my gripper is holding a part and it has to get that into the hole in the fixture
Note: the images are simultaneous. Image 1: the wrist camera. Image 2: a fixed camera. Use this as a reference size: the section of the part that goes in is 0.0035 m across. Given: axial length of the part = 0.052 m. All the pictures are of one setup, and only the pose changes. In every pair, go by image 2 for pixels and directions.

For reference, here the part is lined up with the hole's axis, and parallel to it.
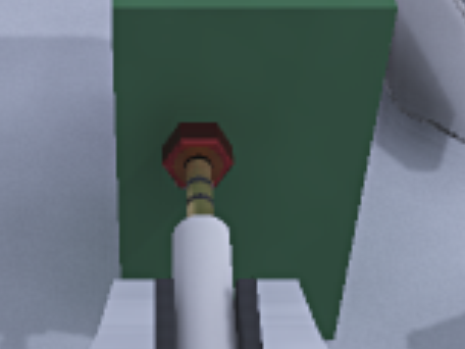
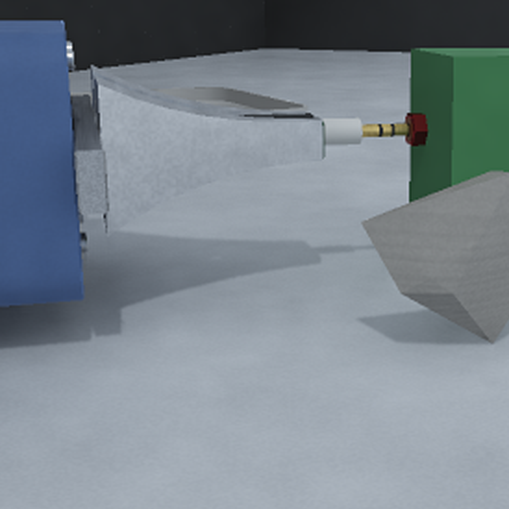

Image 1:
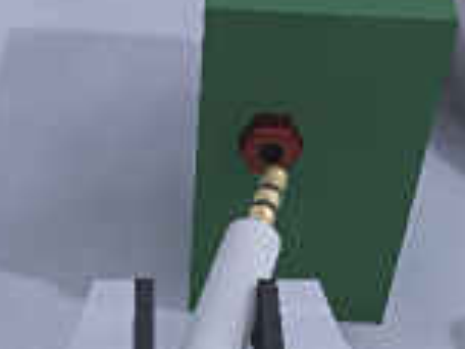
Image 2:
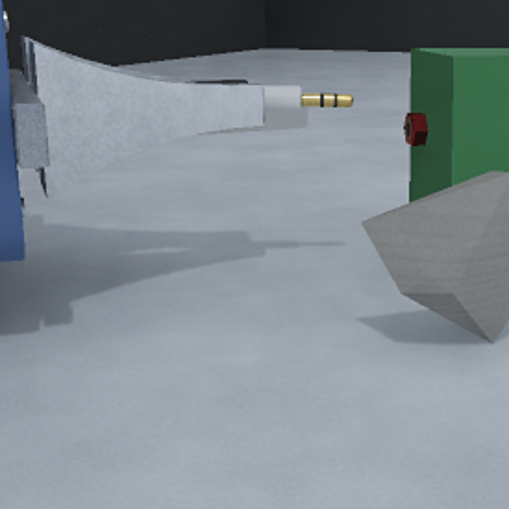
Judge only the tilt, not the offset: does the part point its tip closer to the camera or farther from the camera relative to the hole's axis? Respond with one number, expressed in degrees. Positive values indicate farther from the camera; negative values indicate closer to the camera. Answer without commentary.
-12.4
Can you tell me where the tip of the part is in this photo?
[352, 100]
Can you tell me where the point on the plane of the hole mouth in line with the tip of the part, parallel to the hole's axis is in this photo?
[408, 99]

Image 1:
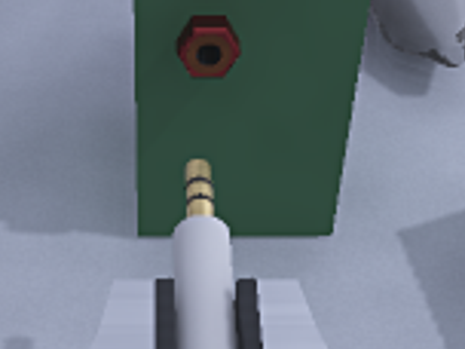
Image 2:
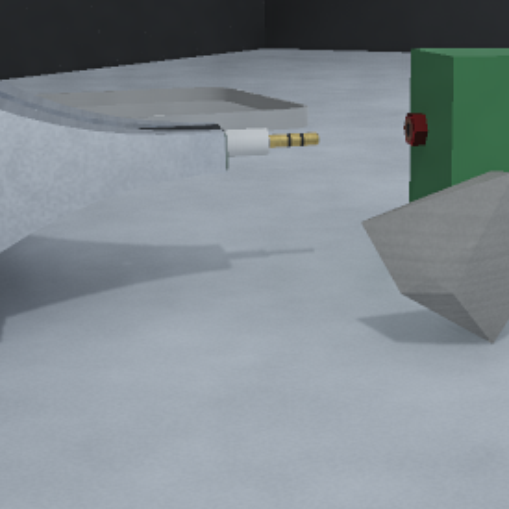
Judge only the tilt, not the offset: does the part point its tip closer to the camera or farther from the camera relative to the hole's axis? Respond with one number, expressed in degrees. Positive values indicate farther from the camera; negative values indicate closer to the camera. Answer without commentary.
-0.8
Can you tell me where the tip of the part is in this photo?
[318, 138]
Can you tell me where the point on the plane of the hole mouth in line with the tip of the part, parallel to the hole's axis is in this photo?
[405, 135]

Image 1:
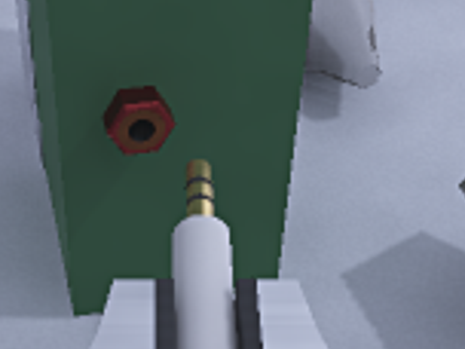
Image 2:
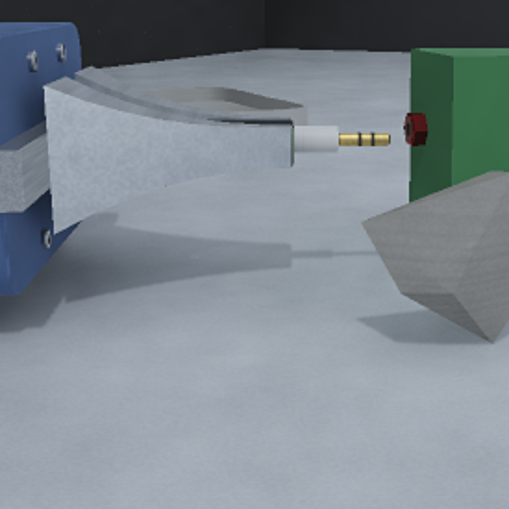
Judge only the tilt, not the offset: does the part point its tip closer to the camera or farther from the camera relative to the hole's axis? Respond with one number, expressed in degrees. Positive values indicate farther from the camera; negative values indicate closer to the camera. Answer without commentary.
-10.8
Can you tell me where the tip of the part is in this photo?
[389, 139]
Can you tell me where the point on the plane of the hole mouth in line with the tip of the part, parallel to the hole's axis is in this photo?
[415, 138]
